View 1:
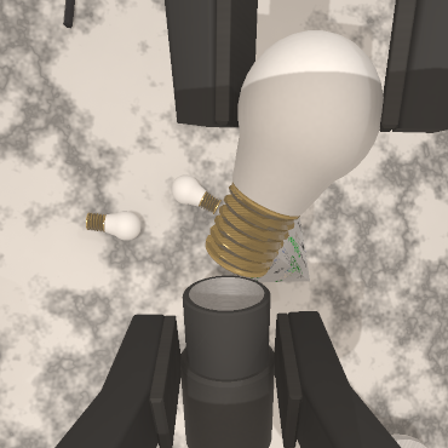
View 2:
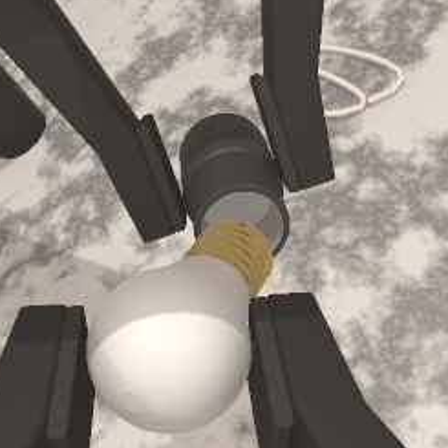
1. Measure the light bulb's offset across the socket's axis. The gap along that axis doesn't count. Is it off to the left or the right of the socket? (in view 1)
right
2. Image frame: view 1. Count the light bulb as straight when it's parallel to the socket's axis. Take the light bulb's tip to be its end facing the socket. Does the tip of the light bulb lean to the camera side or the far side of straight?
It leans to the far side, by 8°.
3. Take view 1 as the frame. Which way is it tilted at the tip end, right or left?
left
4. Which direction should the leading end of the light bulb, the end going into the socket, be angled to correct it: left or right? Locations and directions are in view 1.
right
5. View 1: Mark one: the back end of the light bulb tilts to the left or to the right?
right
